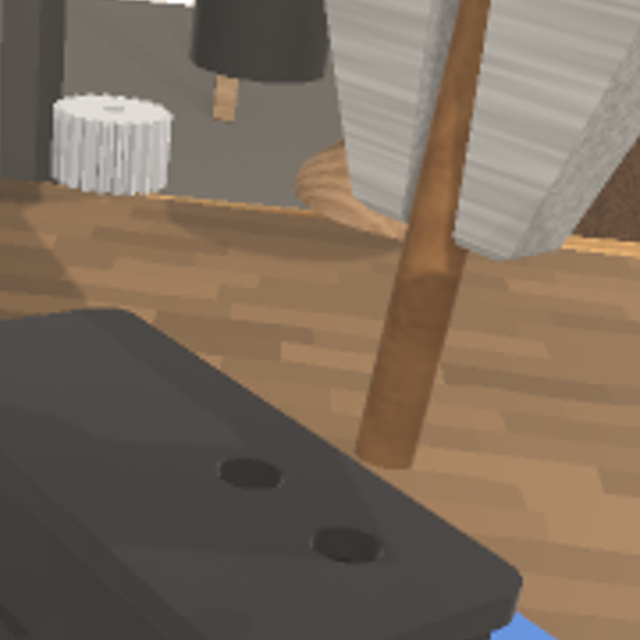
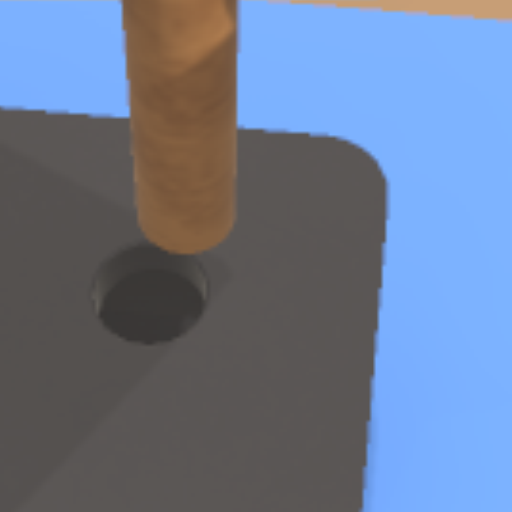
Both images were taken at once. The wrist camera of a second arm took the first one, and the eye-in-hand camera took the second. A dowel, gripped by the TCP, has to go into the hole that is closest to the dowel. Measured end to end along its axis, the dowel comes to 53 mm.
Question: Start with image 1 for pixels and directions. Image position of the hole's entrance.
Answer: (346, 543)
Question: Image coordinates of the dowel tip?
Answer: (383, 455)
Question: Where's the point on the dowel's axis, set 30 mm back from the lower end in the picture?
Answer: (453, 174)
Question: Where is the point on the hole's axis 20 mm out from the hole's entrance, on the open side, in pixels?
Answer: (375, 380)
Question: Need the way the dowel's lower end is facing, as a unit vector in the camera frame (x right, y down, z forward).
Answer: [-0.16, 0.85, 0.50]
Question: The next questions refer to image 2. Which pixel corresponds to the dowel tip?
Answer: (186, 211)
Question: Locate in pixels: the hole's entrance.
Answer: (150, 292)
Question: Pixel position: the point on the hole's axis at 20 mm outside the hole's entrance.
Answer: (132, 151)
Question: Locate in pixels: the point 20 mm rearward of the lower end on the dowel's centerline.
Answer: (180, 24)
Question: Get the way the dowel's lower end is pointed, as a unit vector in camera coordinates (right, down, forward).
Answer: [-0.01, 0.46, 0.89]
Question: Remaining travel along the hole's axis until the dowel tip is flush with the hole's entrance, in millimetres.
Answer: 12.6 mm
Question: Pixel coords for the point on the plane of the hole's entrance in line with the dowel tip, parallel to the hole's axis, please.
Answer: (192, 294)
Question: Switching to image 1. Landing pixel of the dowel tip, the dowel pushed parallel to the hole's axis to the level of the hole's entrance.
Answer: (364, 556)
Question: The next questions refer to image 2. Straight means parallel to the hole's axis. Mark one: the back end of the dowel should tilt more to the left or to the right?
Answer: left
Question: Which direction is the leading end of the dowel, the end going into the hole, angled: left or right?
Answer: left
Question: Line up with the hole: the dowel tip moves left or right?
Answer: left
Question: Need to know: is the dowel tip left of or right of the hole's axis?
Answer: right
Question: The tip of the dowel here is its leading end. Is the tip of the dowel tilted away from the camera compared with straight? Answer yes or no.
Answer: no
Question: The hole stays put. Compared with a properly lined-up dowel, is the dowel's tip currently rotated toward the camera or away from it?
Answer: The tip is rotated 3.1° toward the camera.
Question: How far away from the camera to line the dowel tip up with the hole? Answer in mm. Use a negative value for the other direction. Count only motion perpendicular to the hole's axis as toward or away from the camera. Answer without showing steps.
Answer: 0.6
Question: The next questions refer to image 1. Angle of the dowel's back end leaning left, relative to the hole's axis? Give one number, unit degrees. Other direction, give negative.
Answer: -3.0
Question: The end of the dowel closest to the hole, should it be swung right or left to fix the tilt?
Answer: It should be swung right.
